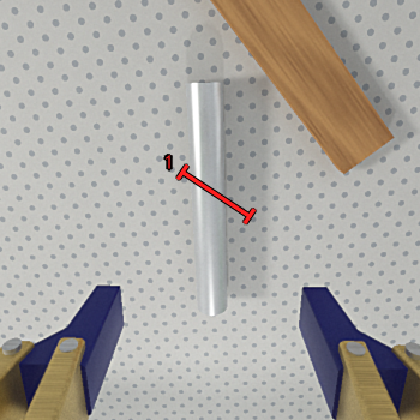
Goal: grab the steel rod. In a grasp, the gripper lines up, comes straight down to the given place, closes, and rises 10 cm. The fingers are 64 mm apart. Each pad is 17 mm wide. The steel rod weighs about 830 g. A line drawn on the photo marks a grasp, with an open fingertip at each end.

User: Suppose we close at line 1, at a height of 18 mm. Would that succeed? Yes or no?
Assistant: No
